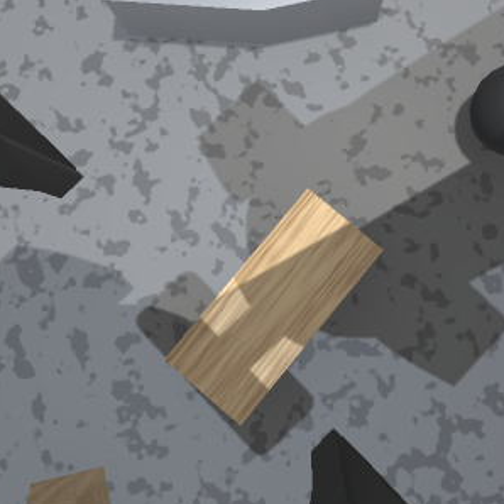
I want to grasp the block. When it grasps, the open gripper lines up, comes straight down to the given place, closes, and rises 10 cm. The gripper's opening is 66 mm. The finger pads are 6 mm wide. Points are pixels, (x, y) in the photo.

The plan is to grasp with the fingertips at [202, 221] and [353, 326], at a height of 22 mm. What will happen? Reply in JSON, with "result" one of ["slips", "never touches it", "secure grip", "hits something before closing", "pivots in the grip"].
{"result": "secure grip"}
